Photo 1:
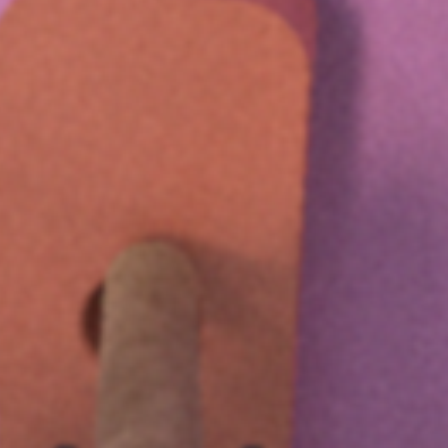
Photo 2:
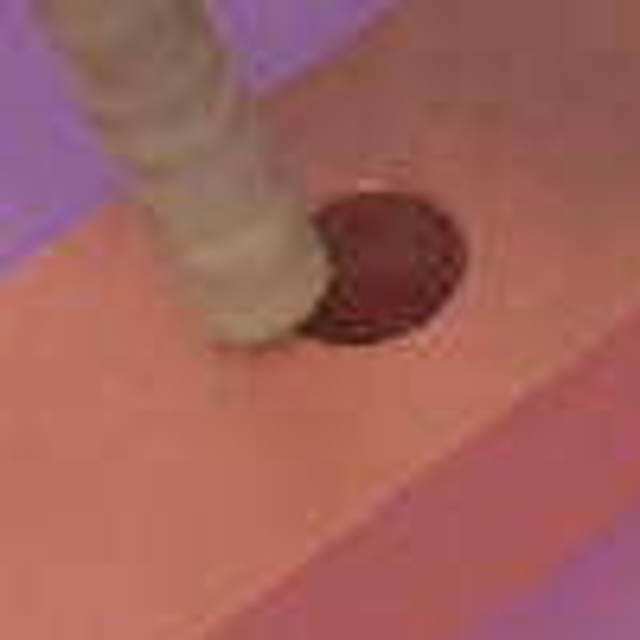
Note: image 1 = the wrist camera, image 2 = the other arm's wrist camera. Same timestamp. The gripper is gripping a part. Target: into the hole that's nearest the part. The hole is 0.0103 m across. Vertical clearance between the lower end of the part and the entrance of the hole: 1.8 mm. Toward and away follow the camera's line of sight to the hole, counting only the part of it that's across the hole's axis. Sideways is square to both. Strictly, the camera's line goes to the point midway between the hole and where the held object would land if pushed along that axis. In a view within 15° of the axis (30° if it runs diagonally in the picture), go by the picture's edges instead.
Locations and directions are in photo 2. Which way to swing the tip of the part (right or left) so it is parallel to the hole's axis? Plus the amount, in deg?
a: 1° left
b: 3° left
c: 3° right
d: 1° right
b
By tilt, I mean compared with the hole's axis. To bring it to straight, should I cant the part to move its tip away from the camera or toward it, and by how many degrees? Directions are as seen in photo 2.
Tip away from the camera, 7°
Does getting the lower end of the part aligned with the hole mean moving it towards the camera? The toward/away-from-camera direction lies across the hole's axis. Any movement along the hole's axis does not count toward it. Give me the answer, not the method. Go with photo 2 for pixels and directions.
no
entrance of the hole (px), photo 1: [141, 326]
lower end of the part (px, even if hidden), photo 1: [151, 278]
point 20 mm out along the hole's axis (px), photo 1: [106, 442]
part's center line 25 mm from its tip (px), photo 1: [149, 421]
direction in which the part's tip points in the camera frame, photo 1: [-0.18, -0.39, 0.90]
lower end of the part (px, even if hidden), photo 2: [264, 295]
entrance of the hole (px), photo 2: [367, 263]
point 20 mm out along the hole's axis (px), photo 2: [284, 49]
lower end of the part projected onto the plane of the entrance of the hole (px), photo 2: [272, 313]
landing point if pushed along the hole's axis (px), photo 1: [153, 269]
